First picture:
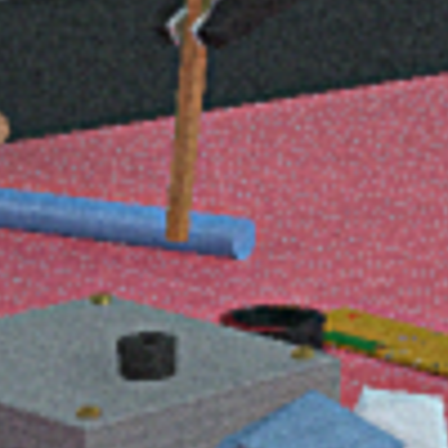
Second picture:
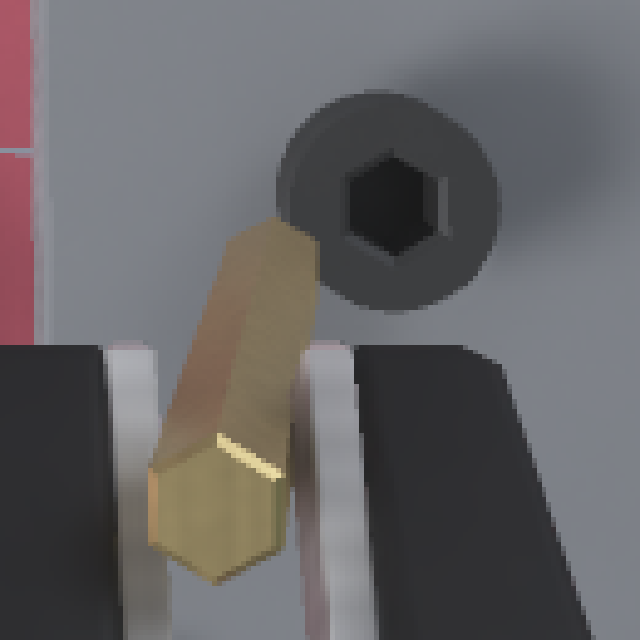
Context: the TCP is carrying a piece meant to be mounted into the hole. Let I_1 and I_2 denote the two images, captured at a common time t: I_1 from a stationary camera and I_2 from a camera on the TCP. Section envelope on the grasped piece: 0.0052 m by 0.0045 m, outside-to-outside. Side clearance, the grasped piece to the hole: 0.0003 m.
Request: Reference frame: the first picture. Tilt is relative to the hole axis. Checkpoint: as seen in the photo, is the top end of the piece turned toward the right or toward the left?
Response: right
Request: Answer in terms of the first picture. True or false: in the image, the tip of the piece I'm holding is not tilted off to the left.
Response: False
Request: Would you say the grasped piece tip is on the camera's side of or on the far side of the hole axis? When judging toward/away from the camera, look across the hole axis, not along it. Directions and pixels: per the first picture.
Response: Camera's side
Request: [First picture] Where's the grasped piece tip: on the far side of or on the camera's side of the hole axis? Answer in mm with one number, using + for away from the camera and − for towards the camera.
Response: -8
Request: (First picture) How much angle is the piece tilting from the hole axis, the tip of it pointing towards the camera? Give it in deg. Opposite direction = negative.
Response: -7
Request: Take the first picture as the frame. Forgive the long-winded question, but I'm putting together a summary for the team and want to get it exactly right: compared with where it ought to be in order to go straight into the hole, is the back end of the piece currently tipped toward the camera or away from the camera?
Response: Toward
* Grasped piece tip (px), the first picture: (176,239)
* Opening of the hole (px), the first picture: (147,339)
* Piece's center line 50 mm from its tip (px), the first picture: (198,7)
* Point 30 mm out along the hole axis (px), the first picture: (146,200)
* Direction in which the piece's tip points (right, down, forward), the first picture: [-0.14, 0.96, 0.24]
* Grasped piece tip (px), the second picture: (273,265)
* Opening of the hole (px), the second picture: (395,207)
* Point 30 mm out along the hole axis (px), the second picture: (489,291)
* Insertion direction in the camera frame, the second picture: [0.04, -0.04, 1.00]
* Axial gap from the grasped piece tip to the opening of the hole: 23 mm
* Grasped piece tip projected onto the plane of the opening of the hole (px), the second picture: (227,204)
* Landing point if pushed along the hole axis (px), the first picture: (176,348)
